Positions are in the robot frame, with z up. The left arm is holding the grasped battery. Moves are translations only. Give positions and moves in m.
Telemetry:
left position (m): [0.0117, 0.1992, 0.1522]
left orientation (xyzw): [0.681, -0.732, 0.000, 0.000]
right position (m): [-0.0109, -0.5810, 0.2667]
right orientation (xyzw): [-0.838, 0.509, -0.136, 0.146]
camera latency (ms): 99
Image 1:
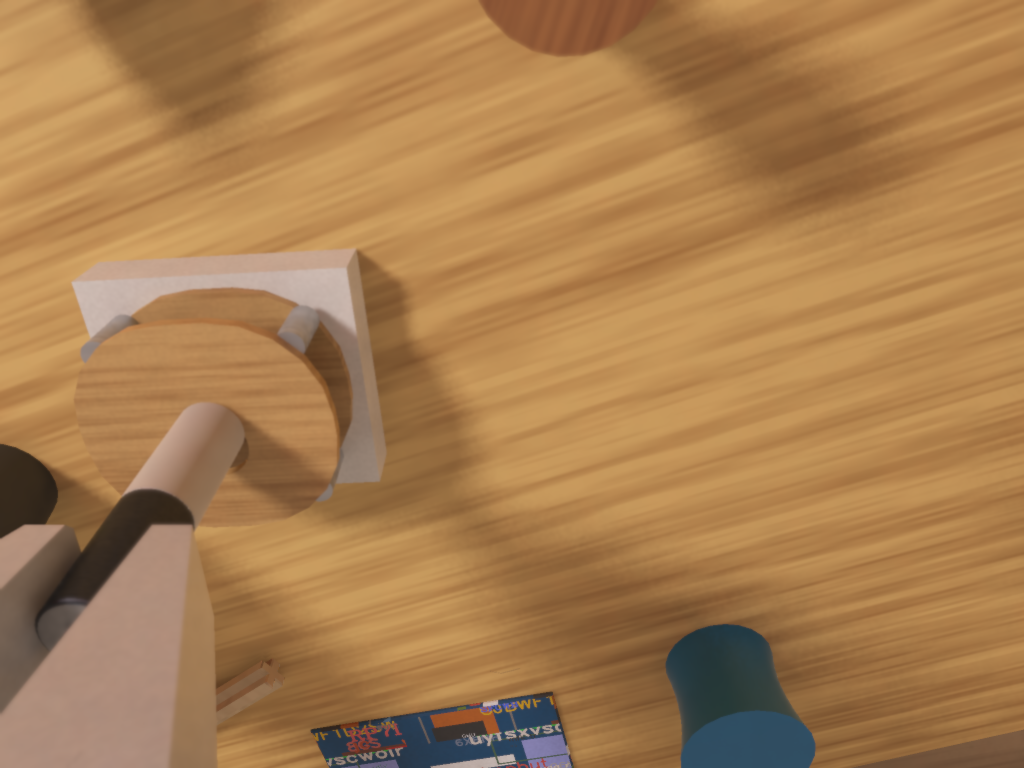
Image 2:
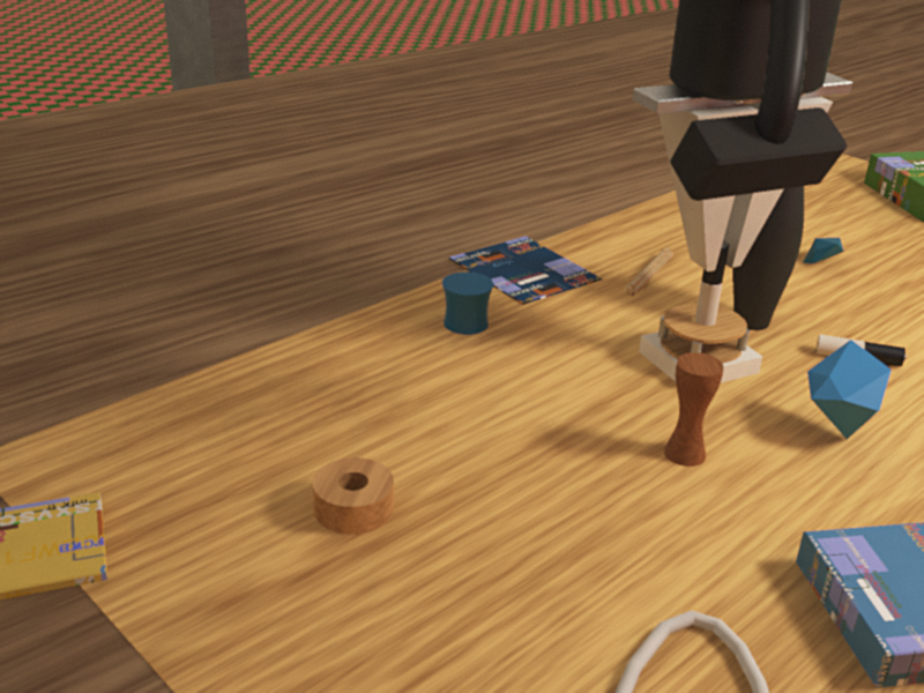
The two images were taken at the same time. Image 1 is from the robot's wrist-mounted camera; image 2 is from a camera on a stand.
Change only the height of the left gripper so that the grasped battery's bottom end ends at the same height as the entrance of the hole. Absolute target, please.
[0.0117, 0.1992, 0.1521]

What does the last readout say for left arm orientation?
[0.681, -0.732, 0.000, 0.000]
